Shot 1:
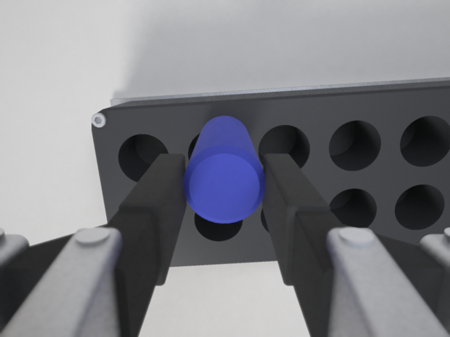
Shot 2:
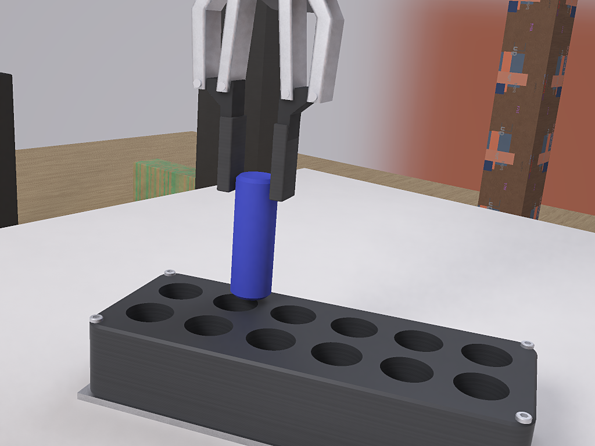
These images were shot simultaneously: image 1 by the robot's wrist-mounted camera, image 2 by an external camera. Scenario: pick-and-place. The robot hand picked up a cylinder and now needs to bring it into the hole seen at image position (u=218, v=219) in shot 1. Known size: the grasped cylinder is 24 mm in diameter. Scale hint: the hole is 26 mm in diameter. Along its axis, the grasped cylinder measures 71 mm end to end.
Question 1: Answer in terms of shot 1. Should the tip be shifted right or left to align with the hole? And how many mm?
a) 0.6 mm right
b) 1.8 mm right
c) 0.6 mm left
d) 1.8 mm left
d
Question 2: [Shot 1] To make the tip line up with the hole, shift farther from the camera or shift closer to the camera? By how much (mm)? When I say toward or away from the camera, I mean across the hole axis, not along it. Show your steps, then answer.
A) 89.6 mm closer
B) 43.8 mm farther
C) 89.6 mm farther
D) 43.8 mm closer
Shot 1: tip at (224, 139), hole at (218, 219)
Shot 2: tip at (250, 293), hole at (208, 325)
Let g be the gap along the axis, d the offset away from shot 1's camera, and s the offset to the right in shot 1
s ≈ 1.8 mm
In shot 1 it looks -38.3 mm out along the axis: 0.41 g + 0.91 d - 0.01 s = -38.3
In shot 2 it looks 18.9 mm out along the axis: 0.91 g - 0.36 d - 0.21 s = 18.9
Solving: g = 3.9 mm, d = -43.8 mm
Answer: B
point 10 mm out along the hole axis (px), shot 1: (218, 227)
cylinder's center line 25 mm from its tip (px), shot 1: (224, 151)
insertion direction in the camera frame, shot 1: [0.00, -0.27, 0.96]
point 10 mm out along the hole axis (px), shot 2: (209, 307)
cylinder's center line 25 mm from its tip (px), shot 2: (253, 253)
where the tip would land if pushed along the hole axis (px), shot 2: (250, 299)
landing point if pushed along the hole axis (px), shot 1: (224, 138)
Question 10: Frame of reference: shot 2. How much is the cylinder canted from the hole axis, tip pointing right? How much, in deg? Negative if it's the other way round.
0
